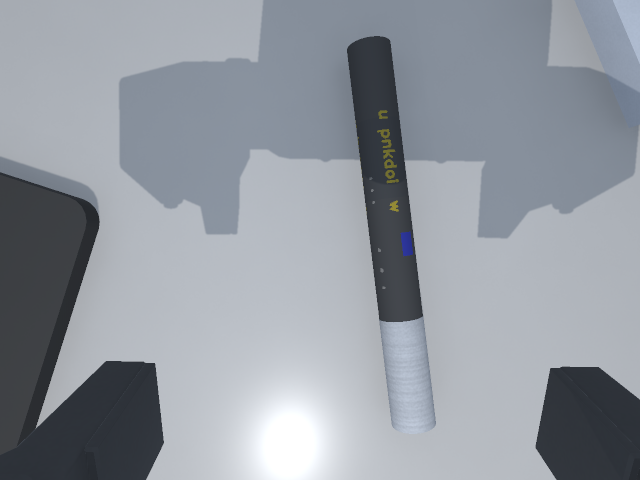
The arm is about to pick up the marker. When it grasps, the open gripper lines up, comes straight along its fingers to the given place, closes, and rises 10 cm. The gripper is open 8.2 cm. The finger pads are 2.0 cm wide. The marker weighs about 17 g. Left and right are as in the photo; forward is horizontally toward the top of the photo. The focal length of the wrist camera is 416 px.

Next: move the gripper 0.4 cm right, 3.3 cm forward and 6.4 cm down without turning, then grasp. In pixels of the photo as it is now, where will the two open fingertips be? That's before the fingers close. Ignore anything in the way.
(237, 241) and (460, 244)

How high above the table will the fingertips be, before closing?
0.9 cm

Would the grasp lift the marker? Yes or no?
Yes

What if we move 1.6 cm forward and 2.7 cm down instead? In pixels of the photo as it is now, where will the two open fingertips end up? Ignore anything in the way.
(197, 308) and (489, 311)

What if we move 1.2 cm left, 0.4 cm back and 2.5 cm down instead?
(152, 380) and (450, 384)
